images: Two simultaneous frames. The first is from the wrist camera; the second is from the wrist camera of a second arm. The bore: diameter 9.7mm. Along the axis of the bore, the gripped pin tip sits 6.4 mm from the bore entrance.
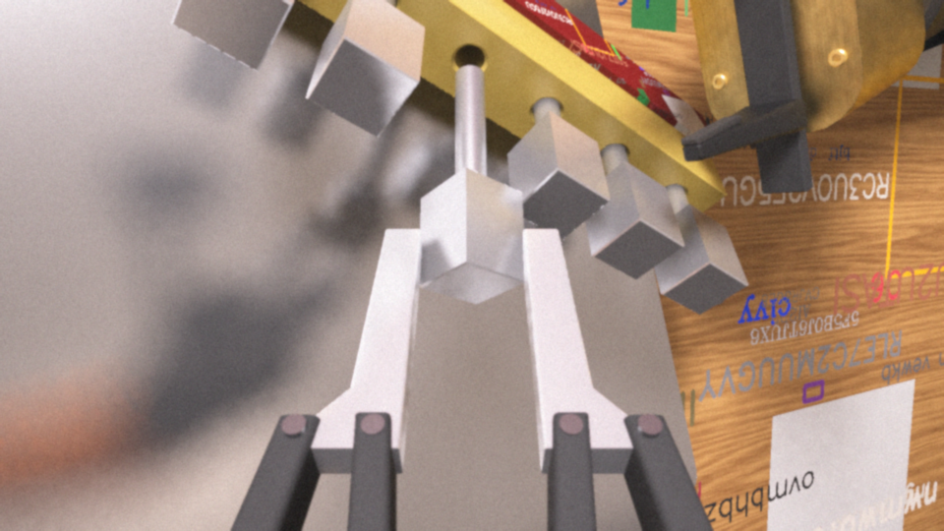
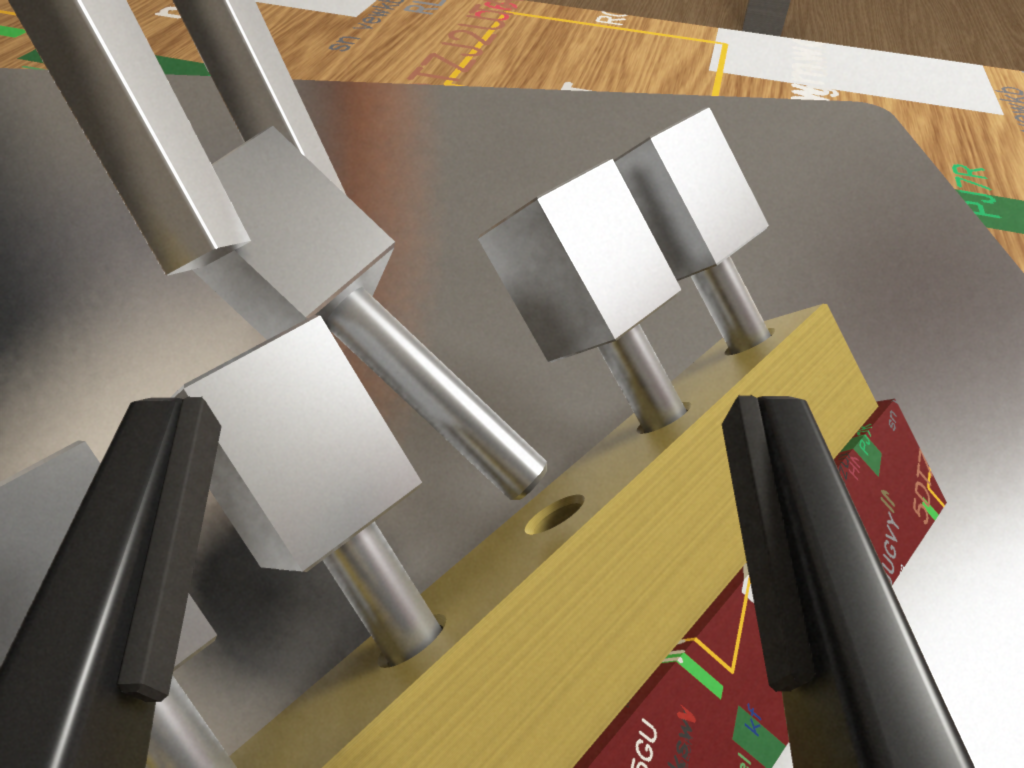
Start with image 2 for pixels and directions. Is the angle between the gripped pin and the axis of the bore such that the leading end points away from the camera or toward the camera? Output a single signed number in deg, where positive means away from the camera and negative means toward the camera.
-7
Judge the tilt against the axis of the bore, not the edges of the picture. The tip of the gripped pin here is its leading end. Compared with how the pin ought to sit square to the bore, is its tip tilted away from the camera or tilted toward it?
Toward it
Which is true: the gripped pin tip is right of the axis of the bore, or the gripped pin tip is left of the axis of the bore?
Left
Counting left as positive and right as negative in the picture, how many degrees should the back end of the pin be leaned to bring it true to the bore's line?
-16°
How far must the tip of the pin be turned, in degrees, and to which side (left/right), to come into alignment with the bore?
16 degrees, left
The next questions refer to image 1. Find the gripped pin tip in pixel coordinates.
(469, 73)
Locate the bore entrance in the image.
(469, 60)
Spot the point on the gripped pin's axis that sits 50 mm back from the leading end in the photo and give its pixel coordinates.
(471, 211)
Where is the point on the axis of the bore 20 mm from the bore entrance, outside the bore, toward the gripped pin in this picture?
(469, 95)
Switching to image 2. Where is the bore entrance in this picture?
(554, 514)
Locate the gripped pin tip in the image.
(532, 484)
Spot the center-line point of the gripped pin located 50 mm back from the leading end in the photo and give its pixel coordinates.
(319, 283)
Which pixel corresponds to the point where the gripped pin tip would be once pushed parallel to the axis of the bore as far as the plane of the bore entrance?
(551, 515)
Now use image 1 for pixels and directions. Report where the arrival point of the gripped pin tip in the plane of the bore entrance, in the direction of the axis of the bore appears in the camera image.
(469, 62)
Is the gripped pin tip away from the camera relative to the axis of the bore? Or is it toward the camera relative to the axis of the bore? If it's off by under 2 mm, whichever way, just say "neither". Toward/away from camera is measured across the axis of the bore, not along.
neither
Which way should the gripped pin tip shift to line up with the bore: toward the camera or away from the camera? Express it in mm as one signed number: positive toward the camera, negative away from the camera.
0.7
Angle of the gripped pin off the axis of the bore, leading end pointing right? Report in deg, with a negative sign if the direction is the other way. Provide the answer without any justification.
0
